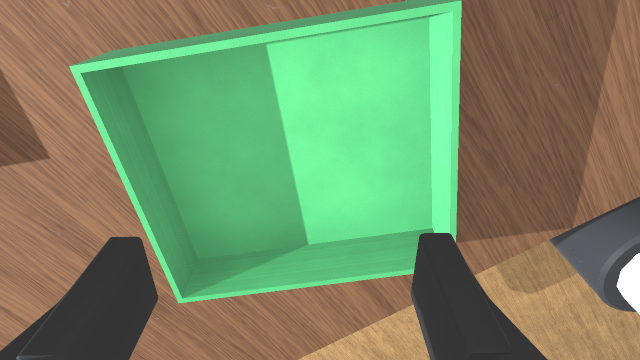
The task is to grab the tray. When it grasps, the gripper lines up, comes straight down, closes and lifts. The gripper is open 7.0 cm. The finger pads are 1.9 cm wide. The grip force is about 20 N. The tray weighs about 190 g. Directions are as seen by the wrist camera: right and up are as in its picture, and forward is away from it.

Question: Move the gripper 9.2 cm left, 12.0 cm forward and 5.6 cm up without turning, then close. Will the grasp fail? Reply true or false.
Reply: false
